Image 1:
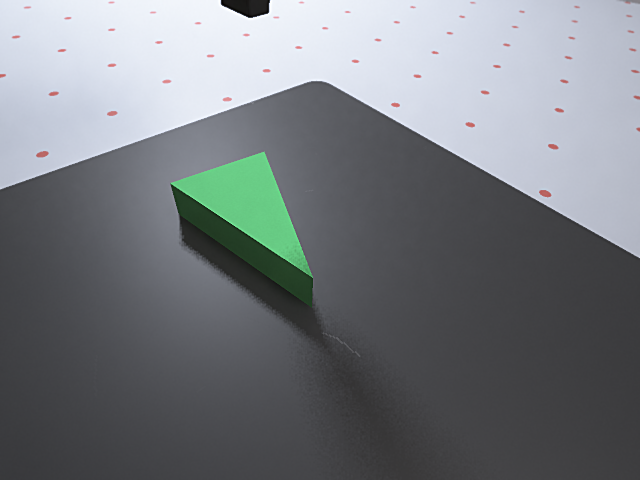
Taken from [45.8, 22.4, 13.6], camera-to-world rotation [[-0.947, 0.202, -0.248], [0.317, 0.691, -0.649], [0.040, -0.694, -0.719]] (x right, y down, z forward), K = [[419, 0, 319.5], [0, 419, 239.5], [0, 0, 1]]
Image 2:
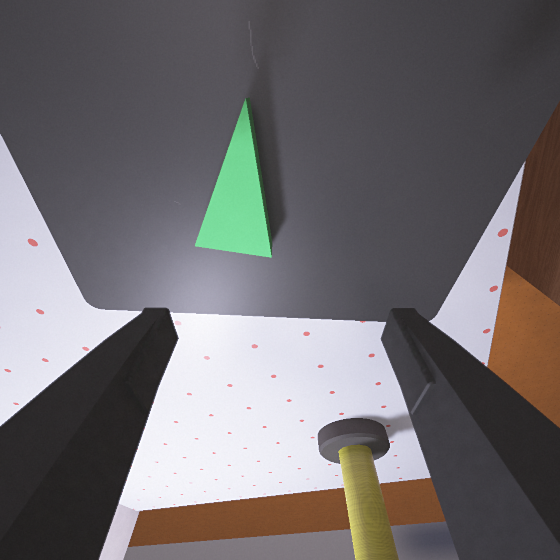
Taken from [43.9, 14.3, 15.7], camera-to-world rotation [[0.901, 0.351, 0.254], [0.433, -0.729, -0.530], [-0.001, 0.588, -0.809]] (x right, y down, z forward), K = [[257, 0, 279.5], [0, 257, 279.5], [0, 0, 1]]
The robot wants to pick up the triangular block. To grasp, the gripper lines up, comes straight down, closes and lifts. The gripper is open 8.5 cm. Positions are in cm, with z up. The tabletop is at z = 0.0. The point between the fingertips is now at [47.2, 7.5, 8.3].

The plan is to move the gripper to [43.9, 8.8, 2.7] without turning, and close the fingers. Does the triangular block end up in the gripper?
No.

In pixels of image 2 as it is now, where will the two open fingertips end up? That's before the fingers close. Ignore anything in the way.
[152, 212] and [315, 212]

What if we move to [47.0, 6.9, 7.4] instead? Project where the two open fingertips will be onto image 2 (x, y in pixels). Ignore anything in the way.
[175, 317] and [366, 317]

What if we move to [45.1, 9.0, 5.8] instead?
[153, 245] and [349, 246]

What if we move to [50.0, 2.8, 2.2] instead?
[227, 316] and [345, 316]

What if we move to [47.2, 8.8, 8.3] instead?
[182, 302] and [406, 302]
